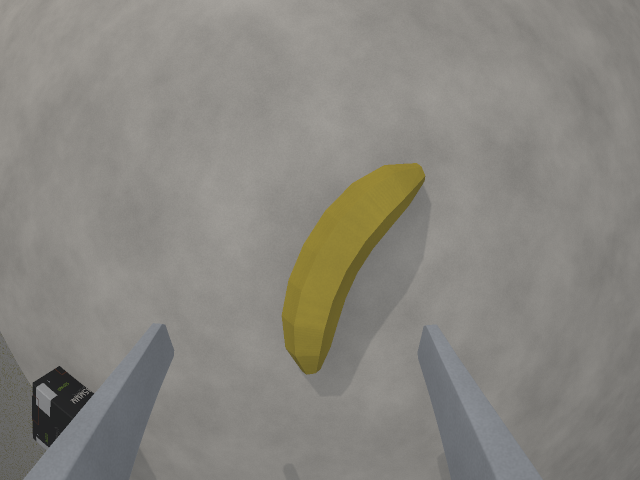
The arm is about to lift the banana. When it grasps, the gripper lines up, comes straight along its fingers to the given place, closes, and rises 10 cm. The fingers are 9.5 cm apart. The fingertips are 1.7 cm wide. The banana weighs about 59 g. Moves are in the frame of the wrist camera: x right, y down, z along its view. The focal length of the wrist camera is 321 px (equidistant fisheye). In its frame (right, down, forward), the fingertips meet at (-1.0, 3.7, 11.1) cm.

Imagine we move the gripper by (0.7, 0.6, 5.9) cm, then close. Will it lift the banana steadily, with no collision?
Yes
